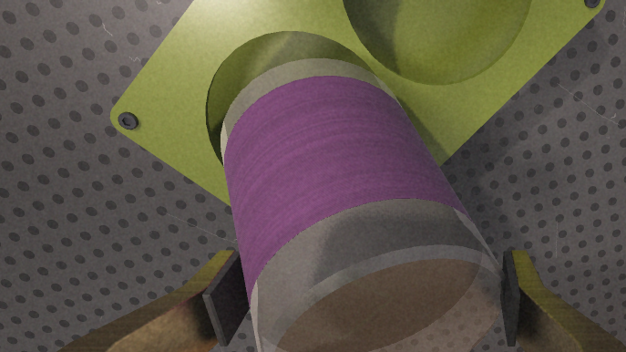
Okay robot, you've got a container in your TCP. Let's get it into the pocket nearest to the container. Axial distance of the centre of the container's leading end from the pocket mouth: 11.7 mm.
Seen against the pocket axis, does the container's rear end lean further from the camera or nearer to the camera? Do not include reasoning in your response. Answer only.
Further
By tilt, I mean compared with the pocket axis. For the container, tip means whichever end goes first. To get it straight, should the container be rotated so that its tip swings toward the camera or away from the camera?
Away from the camera
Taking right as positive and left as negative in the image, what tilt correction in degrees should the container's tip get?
16°
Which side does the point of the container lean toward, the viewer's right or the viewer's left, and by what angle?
The viewer's left, 16°
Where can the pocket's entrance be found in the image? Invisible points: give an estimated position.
[305, 130]
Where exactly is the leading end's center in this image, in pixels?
[318, 143]
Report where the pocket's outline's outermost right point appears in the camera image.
[393, 148]
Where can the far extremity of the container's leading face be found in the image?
[305, 207]
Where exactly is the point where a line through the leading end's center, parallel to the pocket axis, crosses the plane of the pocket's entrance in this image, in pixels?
[319, 133]
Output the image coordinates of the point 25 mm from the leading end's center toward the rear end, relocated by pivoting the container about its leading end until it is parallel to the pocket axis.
[316, 169]
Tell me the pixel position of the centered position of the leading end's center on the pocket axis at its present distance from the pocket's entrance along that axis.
[303, 141]
